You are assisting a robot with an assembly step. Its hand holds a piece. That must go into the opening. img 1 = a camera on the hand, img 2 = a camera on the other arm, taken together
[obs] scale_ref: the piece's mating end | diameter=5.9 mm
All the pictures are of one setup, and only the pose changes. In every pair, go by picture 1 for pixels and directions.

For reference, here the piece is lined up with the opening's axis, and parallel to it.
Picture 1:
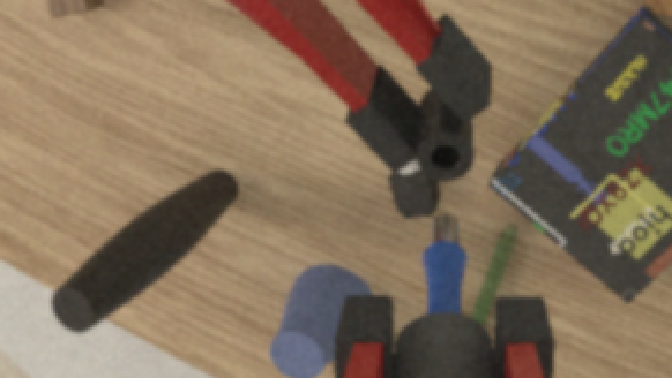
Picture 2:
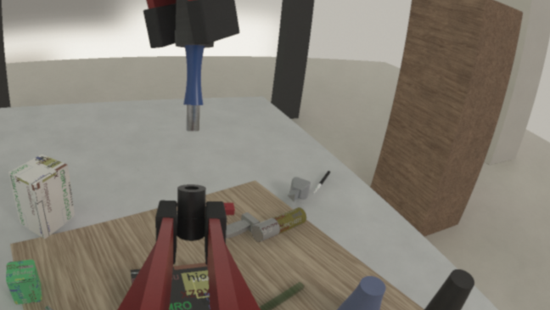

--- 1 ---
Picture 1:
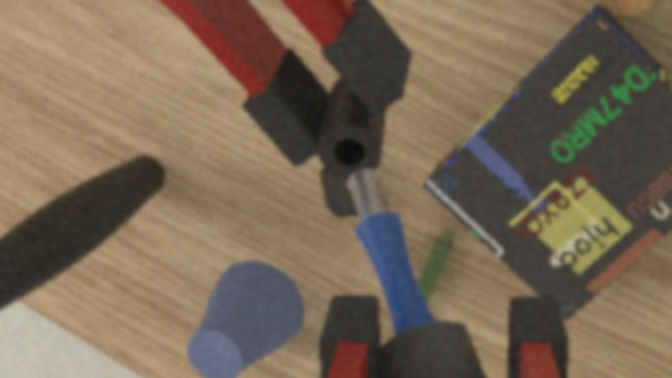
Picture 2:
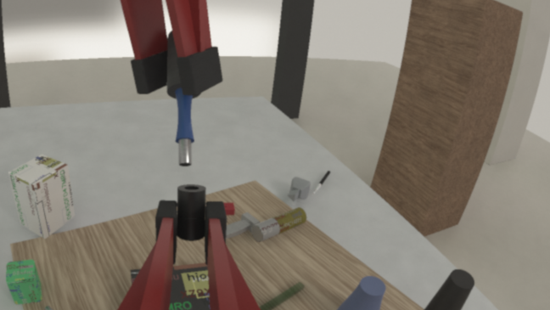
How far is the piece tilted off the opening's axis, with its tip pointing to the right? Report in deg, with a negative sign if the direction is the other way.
-22

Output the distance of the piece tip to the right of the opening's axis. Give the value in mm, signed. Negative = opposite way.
+3.2

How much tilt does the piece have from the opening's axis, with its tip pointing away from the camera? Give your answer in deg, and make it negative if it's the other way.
-19

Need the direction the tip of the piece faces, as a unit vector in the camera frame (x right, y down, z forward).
[-0.31, -0.73, 0.61]

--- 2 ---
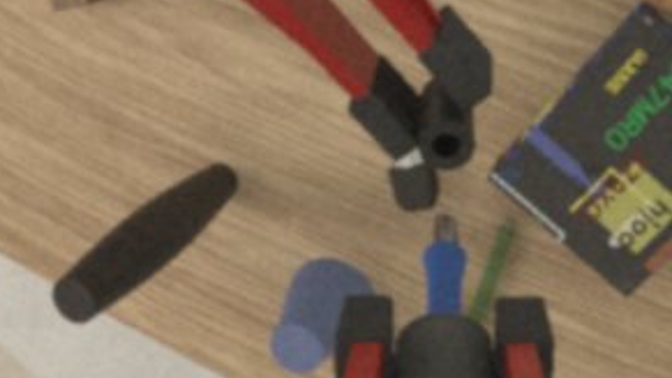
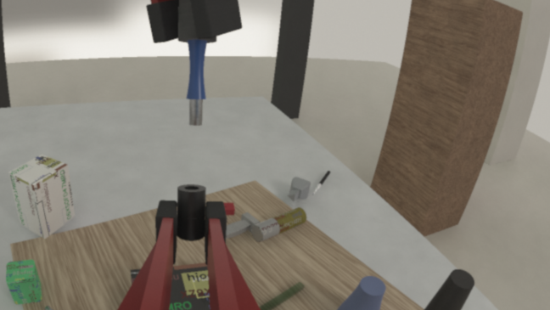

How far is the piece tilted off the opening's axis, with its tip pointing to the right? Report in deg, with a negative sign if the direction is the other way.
0

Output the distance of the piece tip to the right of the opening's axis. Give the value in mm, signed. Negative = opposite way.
-0.3

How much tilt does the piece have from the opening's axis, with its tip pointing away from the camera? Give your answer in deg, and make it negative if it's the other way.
0

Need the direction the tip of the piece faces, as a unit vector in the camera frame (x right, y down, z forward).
[0.02, -0.46, 0.89]
